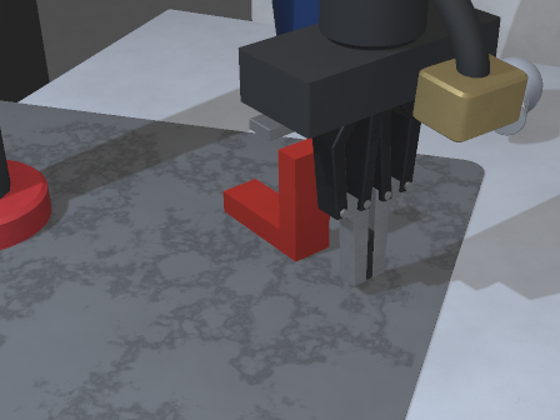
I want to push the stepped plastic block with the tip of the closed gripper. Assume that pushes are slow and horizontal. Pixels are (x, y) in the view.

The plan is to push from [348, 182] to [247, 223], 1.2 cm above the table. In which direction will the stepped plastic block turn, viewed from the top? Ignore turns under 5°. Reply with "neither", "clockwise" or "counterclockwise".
counterclockwise
